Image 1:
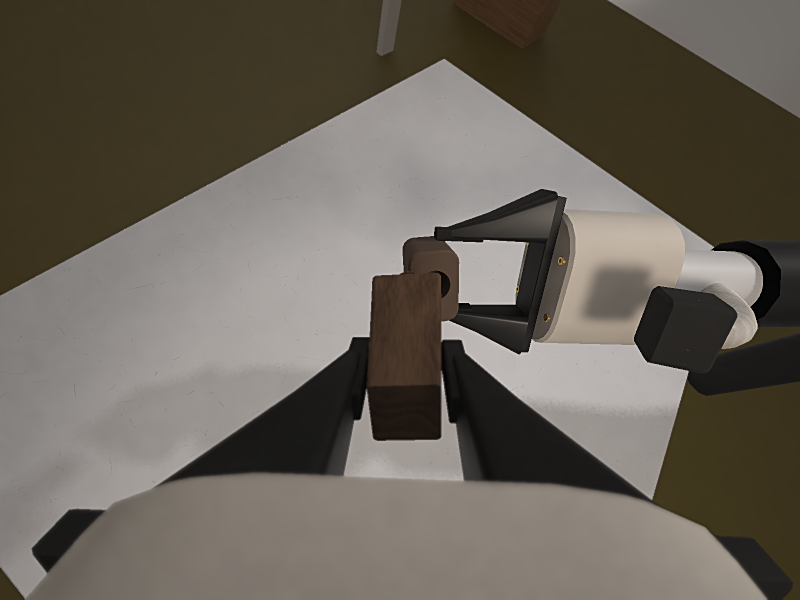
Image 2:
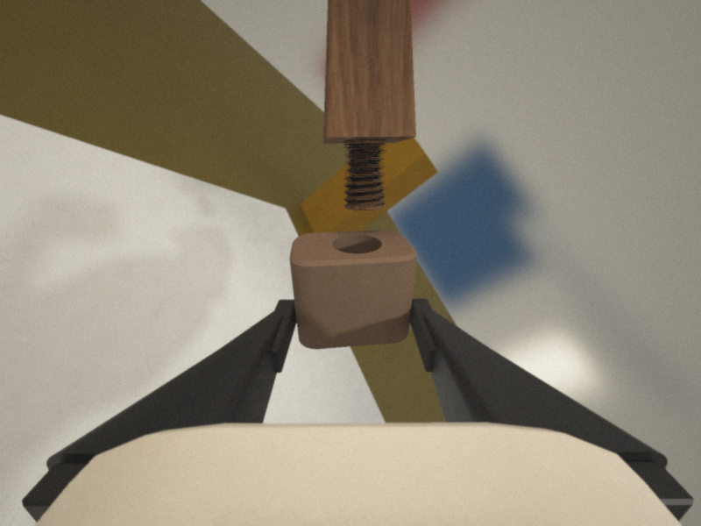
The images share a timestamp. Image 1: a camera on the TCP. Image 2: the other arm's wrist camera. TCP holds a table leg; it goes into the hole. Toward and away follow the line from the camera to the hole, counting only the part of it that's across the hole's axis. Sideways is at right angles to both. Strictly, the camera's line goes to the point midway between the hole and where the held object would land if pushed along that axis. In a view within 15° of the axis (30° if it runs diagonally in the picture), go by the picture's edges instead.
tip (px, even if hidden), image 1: (408, 285)
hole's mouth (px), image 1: (434, 285)
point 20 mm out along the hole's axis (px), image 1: (442, 301)
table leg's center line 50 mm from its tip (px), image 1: (407, 336)
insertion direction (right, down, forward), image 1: [-0.08, -0.40, 0.91]
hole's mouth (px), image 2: (356, 243)
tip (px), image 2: (364, 207)
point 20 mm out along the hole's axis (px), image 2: (357, 184)
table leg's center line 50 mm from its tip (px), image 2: (364, 50)
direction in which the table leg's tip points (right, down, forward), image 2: [0.02, 0.94, 0.34]
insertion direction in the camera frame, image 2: [0.01, 0.90, 0.44]
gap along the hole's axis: 8.5 mm
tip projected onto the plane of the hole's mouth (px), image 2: (364, 228)
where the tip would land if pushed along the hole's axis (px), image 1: (406, 279)

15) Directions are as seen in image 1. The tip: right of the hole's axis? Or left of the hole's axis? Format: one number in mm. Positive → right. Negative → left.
-12.5

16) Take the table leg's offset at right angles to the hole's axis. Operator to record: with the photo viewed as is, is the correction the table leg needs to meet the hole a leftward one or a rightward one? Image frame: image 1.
Rightward

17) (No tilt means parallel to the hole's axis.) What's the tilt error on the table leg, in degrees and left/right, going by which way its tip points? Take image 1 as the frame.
6° right

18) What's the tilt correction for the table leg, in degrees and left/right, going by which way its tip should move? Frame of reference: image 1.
6° left

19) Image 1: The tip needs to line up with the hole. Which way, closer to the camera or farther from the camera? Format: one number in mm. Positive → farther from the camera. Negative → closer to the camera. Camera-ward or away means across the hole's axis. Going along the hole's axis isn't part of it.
9.3

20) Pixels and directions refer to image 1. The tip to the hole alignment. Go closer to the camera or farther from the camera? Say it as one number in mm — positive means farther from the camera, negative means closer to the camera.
9.3

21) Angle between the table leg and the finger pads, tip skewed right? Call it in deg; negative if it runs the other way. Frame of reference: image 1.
0

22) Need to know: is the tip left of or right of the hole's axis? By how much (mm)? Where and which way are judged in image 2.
right, 2.7 mm

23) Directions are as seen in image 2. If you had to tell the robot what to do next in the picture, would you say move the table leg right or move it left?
I'd say move it left.
